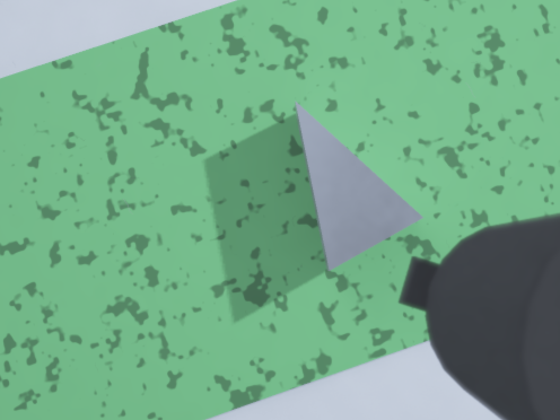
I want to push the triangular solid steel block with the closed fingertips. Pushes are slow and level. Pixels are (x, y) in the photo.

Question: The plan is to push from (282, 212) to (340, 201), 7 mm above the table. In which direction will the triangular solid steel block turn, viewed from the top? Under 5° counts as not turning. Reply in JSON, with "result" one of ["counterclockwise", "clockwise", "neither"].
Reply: {"result": "neither"}
